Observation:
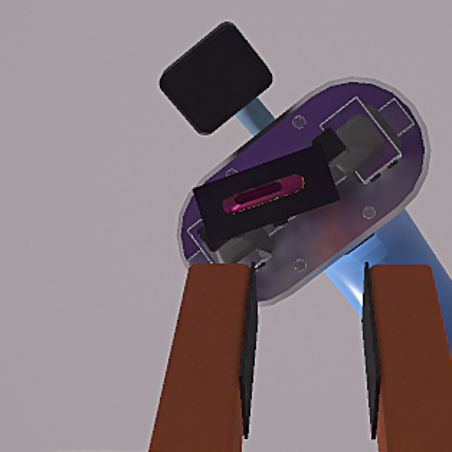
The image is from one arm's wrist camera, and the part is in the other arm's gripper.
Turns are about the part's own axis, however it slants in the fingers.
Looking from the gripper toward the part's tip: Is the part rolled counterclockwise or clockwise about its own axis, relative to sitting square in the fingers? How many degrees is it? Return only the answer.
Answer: 19° counterclockwise
